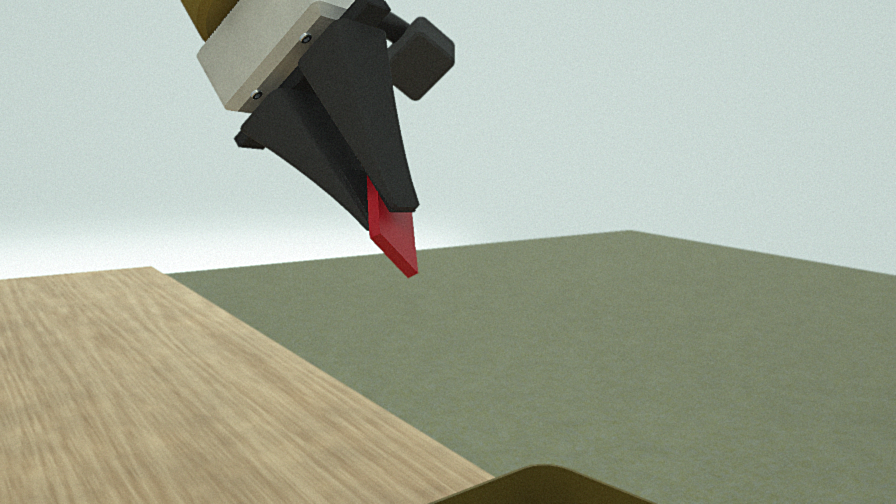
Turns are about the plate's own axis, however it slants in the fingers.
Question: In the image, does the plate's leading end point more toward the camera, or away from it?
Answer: Toward
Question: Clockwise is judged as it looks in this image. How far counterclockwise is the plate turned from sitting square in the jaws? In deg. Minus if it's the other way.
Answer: -15.9
